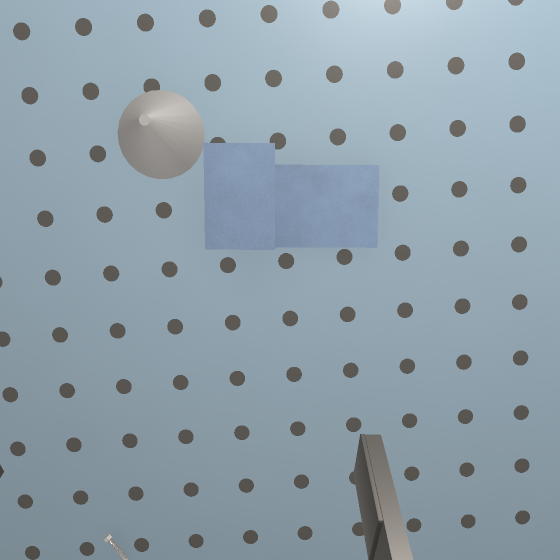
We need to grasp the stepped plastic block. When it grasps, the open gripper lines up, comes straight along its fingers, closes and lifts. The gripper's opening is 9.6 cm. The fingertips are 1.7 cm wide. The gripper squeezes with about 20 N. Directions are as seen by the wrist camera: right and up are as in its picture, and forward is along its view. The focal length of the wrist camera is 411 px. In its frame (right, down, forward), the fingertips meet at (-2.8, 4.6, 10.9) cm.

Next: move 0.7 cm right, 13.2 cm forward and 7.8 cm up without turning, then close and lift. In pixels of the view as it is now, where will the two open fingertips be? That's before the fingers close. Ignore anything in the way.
(163, 225) and (327, 227)

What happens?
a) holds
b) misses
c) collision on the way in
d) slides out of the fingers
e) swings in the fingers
a

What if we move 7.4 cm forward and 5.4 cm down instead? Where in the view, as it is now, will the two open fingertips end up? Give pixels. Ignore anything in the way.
(109, 505) and (325, 506)

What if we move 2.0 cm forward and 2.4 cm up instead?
(38, 348) and (344, 351)

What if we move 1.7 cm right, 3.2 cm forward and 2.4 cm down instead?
(108, 481) and (387, 482)

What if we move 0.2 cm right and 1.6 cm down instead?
(3, 512) and (365, 514)
